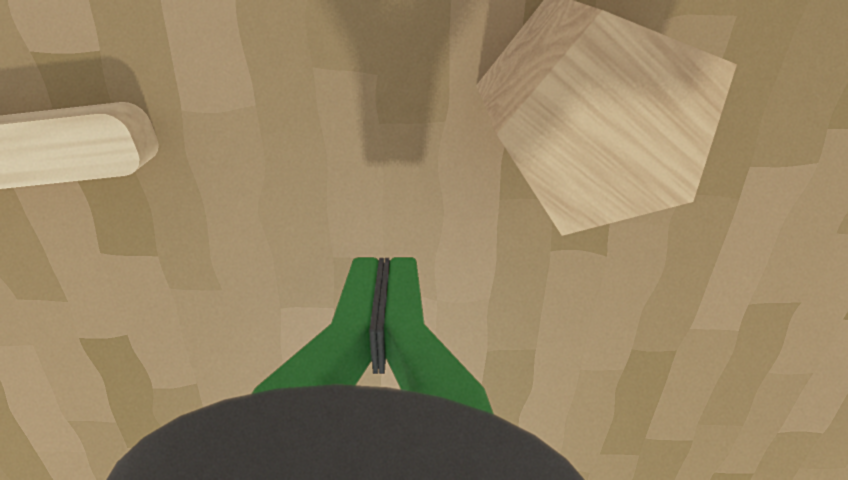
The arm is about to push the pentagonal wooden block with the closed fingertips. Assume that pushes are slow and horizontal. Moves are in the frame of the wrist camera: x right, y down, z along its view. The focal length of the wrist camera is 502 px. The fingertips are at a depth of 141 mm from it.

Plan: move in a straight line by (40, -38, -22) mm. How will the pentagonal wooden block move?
It slides, and turns clockwise by about 10° (seen from above).

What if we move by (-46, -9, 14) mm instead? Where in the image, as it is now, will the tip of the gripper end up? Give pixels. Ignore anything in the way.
(241, 243)

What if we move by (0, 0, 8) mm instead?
(387, 275)

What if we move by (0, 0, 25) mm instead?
(391, 271)
